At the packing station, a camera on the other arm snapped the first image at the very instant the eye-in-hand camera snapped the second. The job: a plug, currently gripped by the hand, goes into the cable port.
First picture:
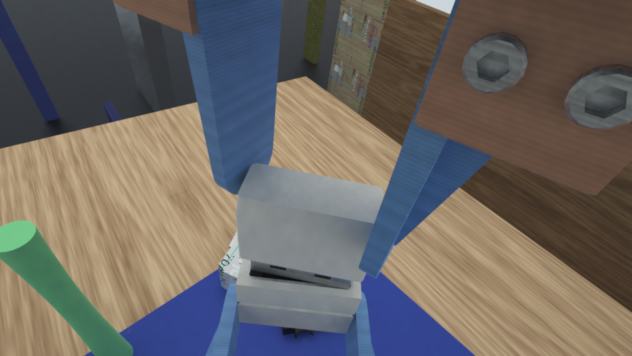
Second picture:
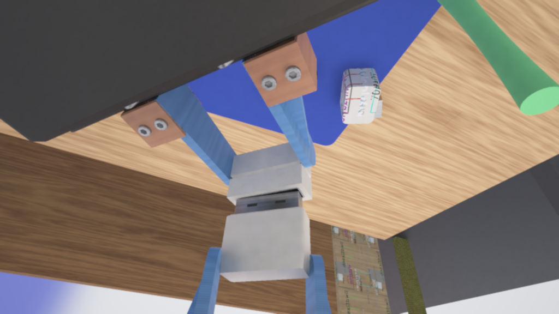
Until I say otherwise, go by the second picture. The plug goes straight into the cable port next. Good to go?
No. Twist the plug 6 degrees anticlockwise, as seen from its rear end. Then guide it straight in.
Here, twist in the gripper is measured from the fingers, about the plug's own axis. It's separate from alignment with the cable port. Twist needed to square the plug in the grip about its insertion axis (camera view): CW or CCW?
CW
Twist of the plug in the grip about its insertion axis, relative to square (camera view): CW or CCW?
CCW
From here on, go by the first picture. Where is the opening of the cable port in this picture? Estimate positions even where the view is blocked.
(301, 269)
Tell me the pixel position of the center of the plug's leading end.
(301, 269)
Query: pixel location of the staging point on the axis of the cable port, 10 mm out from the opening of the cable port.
(304, 248)
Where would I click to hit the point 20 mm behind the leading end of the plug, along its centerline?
(308, 223)
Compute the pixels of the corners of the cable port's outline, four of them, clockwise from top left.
(254, 252), (350, 264), (350, 287), (248, 276)
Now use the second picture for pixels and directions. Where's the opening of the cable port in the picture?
(269, 198)
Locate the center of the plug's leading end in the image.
(269, 199)
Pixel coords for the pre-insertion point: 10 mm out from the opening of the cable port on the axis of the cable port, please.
(267, 220)
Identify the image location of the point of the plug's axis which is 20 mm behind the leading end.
(266, 245)
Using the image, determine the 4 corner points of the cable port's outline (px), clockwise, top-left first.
(235, 199), (297, 188), (303, 197), (244, 207)
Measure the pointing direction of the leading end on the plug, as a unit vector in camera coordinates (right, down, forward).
[0.04, -0.77, 0.63]
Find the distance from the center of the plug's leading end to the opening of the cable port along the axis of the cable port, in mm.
0.2
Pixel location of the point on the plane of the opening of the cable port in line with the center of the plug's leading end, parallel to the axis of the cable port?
(269, 198)
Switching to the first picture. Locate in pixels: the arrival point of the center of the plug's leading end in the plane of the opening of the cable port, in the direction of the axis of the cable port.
(301, 269)
